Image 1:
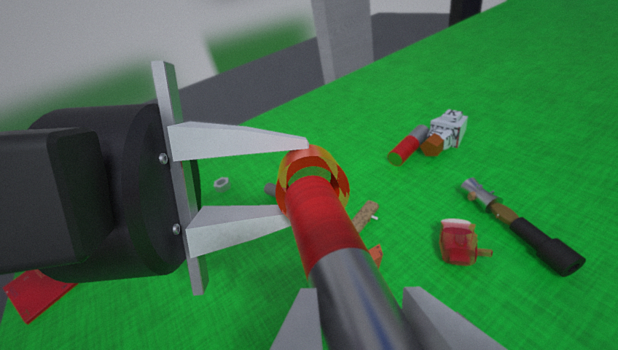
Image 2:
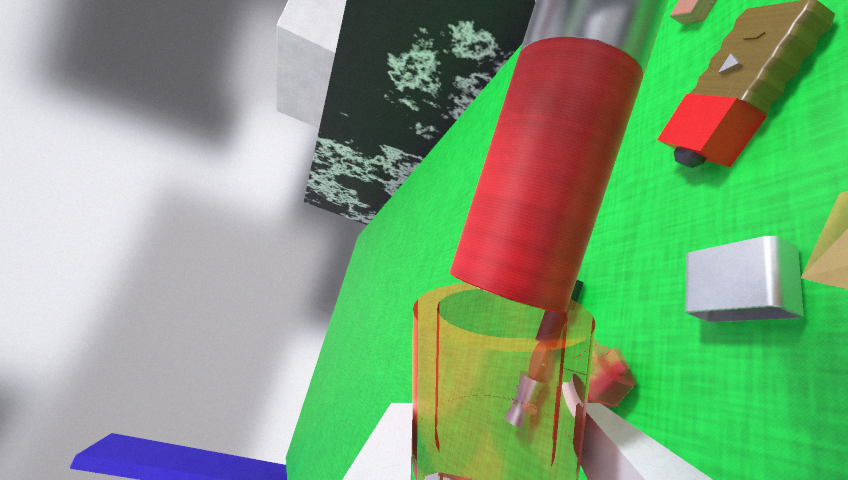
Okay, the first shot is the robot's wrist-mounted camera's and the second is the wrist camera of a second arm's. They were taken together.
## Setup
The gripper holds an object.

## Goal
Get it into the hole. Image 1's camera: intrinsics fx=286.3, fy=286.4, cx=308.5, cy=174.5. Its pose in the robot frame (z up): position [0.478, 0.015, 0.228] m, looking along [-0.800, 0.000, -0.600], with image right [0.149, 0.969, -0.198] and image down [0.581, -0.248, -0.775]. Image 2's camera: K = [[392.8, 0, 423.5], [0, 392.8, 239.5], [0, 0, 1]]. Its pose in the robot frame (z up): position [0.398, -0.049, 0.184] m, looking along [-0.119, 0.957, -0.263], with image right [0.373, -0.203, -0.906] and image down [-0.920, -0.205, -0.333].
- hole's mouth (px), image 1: [312, 192]
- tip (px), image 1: [308, 196]
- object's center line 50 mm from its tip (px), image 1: [352, 300]
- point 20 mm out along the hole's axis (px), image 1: [317, 209]
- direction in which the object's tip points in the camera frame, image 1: [-0.24, -0.51, 0.83]
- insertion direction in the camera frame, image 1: [-0.06, -0.25, 0.97]
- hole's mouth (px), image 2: [500, 309]
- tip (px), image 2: [505, 292]
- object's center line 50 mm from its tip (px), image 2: [594, 18]
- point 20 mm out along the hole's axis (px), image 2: [506, 201]
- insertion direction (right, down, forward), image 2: [-0.01, 0.98, 0.21]
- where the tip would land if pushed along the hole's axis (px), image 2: [504, 313]
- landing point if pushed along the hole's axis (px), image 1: [308, 193]

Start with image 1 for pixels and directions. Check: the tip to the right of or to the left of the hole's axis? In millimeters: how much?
left, 2.0 mm

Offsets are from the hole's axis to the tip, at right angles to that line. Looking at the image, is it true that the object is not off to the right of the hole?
Yes

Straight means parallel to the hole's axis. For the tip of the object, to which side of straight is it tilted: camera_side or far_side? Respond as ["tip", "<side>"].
["tip", "camera_side"]

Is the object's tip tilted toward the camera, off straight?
Yes.

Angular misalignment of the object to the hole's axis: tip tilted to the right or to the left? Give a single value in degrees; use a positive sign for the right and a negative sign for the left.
-7
